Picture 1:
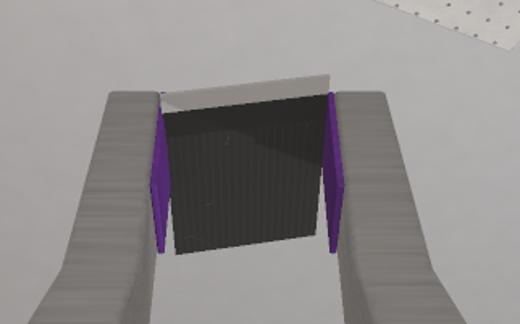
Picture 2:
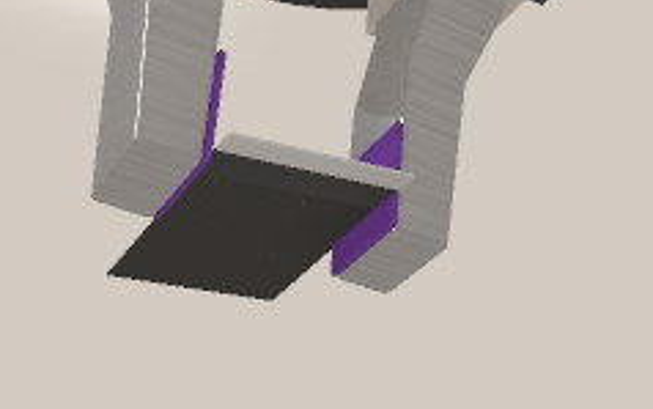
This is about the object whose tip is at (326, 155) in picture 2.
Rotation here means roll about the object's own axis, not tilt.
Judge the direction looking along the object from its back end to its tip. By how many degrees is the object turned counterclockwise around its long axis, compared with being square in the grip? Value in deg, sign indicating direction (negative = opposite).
-9
